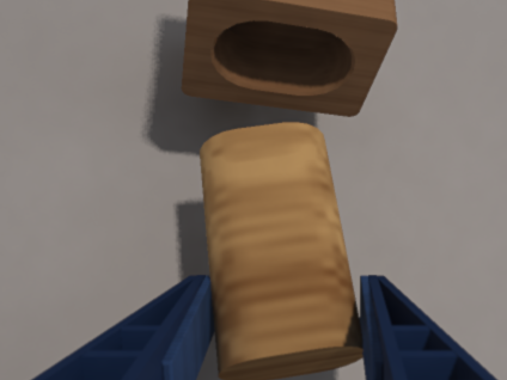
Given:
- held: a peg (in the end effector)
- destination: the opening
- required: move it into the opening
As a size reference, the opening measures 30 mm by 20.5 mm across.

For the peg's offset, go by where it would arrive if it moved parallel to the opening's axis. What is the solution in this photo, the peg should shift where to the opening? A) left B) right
B
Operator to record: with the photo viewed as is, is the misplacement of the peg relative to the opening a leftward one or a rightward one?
Leftward
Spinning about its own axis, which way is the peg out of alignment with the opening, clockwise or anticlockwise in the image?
It's out anticlockwise.
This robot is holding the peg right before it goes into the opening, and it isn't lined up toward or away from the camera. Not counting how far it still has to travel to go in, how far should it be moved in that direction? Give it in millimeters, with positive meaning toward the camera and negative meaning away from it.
+14.4 mm
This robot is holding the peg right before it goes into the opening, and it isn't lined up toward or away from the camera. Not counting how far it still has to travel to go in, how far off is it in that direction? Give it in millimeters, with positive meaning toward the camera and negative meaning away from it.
-14.4 mm
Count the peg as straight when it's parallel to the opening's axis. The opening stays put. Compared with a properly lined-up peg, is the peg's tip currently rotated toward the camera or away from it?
The tip is rotated 2° toward the camera.
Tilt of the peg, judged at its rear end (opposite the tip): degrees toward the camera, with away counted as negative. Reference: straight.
-2°
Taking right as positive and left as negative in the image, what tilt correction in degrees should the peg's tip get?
8°
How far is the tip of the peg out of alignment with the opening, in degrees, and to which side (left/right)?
8 degrees, left
